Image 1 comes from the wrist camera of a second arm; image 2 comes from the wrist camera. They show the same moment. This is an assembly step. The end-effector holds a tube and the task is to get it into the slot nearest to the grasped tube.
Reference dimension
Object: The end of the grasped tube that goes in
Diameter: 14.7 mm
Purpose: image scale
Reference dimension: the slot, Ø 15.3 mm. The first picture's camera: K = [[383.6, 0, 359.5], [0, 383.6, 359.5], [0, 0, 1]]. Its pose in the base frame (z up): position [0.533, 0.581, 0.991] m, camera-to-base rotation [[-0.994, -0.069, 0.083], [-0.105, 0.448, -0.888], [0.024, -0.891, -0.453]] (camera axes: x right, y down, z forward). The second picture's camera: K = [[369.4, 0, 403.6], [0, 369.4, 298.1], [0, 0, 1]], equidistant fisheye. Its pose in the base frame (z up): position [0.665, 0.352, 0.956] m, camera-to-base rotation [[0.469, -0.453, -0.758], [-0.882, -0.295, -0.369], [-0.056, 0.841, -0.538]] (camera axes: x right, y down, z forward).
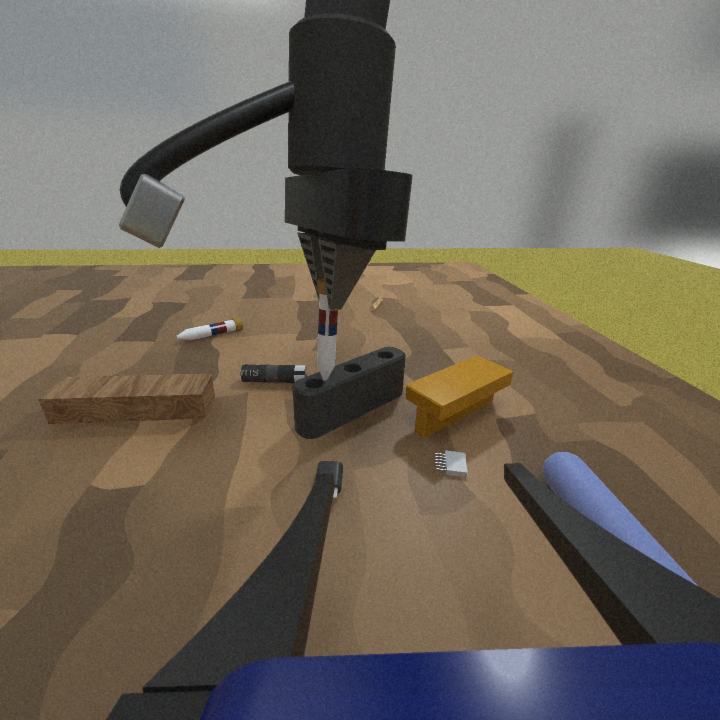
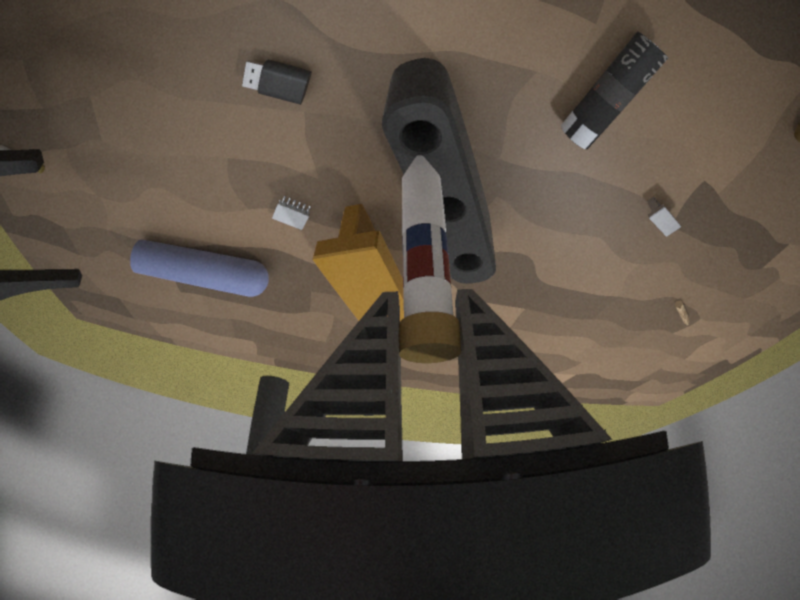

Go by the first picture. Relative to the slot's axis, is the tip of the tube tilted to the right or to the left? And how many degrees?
Left, 4°
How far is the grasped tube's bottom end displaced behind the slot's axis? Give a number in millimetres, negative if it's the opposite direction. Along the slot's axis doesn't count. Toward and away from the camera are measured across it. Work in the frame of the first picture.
3
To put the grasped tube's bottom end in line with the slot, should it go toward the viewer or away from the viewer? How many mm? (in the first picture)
Toward, 3 mm
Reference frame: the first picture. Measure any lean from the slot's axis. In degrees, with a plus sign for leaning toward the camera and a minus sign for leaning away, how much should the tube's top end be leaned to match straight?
+5°
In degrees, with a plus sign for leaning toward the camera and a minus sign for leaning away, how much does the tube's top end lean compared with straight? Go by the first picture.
-5°
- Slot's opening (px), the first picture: x=314, y=382
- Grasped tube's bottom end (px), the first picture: x=325, y=379
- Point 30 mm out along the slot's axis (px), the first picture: x=312, y=349
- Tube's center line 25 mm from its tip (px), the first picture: x=326, y=351
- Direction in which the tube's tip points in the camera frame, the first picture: [-0.08, 0.93, 0.36]
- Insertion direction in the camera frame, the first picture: [-0.02, 0.89, 0.45]
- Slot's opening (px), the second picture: x=420, y=137
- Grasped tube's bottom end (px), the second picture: x=419, y=158
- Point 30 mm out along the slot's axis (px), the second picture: x=418, y=185
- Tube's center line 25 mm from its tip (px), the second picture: x=422, y=203
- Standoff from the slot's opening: 1 mm
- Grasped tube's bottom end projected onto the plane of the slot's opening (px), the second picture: x=419, y=156
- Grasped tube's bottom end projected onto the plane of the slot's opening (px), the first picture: x=325, y=381
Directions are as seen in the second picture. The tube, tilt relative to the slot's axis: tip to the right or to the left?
Left
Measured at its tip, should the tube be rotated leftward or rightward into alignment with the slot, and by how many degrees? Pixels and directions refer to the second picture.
Rightward, 4°
